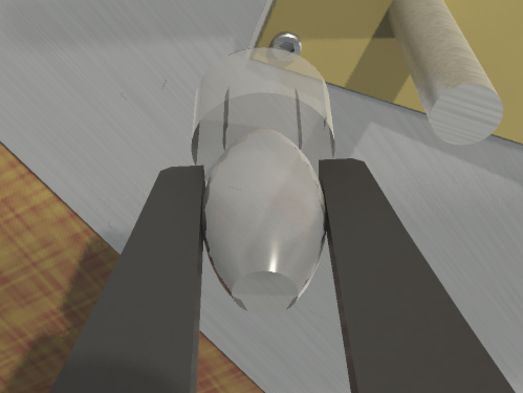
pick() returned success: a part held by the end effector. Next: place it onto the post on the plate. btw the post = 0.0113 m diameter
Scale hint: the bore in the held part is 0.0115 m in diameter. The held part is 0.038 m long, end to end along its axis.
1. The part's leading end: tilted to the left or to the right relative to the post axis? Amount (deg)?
Right, 3°
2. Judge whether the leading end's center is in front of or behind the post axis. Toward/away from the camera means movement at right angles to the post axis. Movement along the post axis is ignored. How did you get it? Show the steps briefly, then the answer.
Leading end at (261, 101), post at (466, 115)
Gap along the axis ≈ 4.0 mm
Pushed straight on, it lands at (260, 89)
Its miss has a component of 78.2 px toward the viewer
Scale that way ≈ 5.41 px/mm
Offset = 78.2 / 5.41 = 14.5 mm
Answer: In front
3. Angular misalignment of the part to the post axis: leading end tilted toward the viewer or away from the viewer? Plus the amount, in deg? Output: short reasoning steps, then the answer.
Leading end at (261, 101)
30 mm back along its center line: (264, 244)
If it were straight, that would be at (269, 220)
The difference has a component of 23.4 px away from the viewer
At about 6.49 px/mm, that's 23.4 / 6.49 = 3.6 mm
Its rear end leans asin(3.6 / 30) = 7° that way, so its leading end points toward the viewer
Answer: Toward, 7°
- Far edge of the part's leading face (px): (280, 150)
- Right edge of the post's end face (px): (502, 105)
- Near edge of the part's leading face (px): (241, 49)
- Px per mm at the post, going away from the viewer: 5.3
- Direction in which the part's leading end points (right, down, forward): [0.07, -0.61, 0.79]
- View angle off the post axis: 34°
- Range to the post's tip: 13.8 cm
